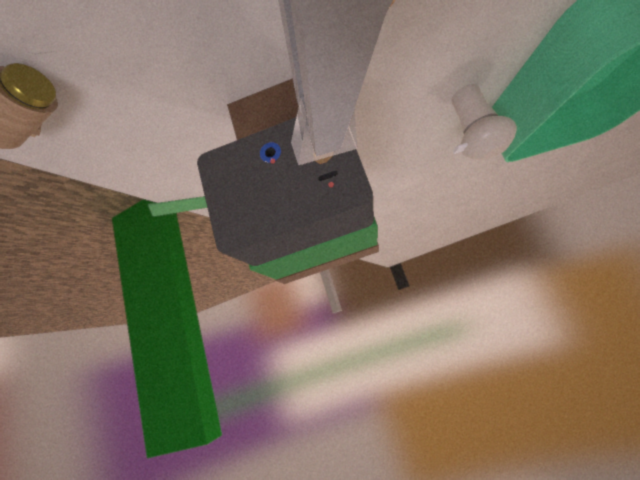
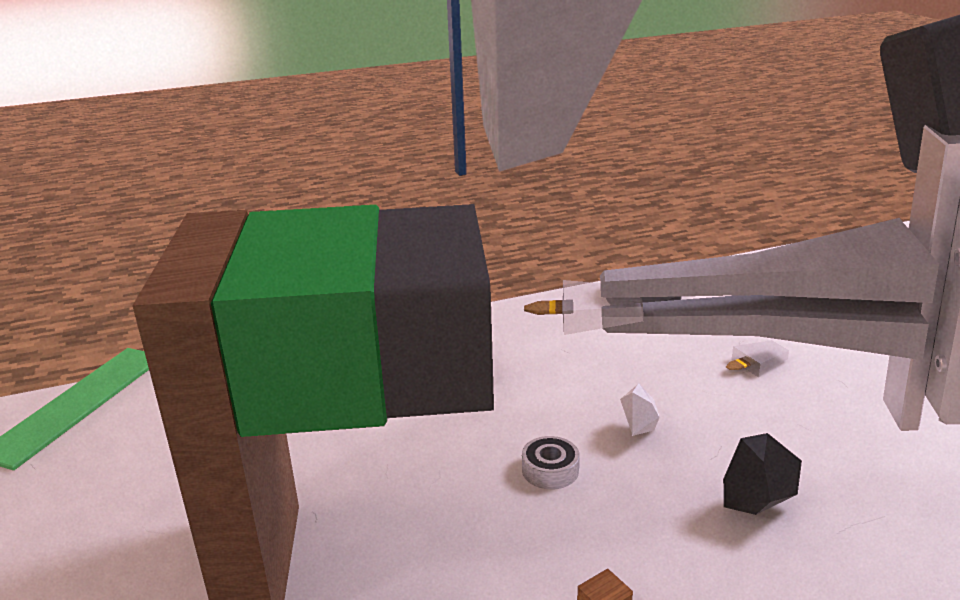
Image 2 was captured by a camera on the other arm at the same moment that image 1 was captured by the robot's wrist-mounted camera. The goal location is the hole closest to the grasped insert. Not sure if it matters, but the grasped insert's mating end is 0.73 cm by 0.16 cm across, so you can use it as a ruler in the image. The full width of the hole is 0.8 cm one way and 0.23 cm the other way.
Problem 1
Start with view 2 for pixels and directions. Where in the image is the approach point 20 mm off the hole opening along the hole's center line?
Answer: (551, 306)
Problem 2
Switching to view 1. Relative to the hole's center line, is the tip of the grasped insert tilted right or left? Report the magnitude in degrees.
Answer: left, 10°
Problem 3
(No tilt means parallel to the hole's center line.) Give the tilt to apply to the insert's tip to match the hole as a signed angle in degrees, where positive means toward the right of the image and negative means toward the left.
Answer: +10°
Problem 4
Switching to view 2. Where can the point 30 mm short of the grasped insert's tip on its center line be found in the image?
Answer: (621, 304)
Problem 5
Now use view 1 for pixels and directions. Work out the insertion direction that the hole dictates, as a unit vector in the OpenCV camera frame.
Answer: [0.17, 0.22, 0.96]
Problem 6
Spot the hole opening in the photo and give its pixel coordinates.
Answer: (327, 175)
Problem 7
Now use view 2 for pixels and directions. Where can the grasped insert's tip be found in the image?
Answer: (524, 308)
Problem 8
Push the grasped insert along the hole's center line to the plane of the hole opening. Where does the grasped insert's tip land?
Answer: (487, 310)
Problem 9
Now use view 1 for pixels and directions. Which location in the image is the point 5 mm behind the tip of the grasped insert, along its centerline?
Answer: (323, 155)
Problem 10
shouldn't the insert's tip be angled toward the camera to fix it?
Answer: yes
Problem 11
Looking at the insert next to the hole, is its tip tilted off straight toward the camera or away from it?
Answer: Its tip is tilted off away from the camera.
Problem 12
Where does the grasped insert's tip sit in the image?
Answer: (323, 162)
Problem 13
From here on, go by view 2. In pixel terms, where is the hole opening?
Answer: (487, 310)
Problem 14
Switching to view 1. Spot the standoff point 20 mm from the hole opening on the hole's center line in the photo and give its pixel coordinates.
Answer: (319, 150)
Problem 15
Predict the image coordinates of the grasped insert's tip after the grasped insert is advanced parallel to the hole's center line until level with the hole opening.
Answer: (327, 175)
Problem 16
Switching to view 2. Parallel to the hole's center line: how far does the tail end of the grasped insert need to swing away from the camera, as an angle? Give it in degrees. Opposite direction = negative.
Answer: +11
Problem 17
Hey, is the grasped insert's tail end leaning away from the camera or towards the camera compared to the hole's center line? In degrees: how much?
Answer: towards, 11°
